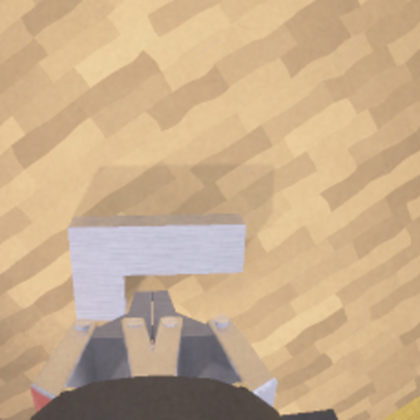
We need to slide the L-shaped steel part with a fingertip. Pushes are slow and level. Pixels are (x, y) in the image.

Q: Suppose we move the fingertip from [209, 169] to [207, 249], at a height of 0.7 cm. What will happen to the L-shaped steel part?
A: It slides, and turns clockwise by about 30° (seen from above).
